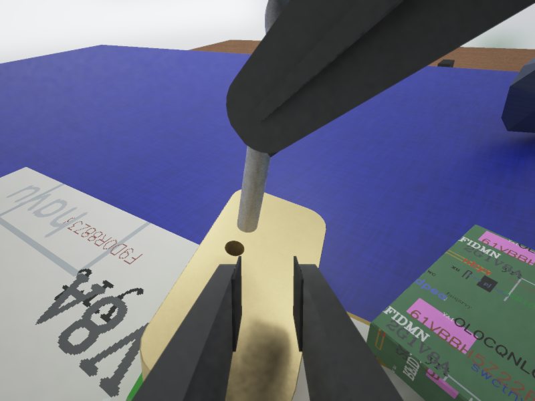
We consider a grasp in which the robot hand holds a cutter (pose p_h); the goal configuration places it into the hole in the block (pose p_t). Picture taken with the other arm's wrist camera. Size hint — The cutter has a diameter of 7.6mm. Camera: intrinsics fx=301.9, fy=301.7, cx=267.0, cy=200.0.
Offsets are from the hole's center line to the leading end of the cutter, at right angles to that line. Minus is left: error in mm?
2.6 mm
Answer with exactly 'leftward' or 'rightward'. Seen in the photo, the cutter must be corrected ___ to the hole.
leftward
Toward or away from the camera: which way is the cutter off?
Toward the camera
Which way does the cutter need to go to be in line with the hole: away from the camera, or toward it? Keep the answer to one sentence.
It needs to go away from the camera.
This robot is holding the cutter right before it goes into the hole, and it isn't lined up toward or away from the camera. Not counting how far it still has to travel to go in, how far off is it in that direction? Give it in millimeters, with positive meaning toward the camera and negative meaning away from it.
+1.4 mm
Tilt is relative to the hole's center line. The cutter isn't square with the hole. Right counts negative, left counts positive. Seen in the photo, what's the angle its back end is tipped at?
3.6°
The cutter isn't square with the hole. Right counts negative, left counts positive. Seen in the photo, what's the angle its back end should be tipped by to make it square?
-3.6°
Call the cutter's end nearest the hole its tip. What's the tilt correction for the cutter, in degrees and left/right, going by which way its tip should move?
3.6° left
